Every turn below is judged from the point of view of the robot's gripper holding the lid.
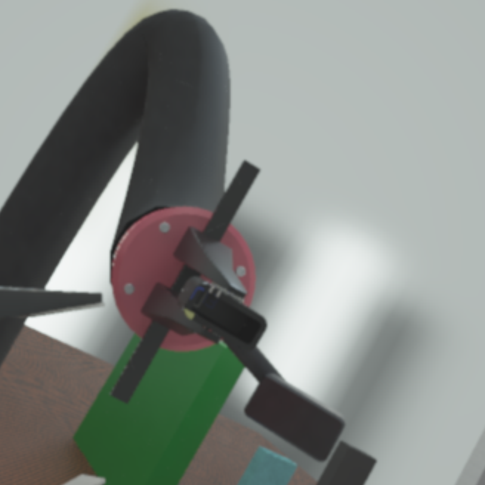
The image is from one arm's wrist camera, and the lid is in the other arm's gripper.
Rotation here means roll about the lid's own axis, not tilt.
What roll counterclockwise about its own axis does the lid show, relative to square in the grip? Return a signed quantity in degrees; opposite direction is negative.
1.3

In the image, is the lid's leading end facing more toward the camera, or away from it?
toward
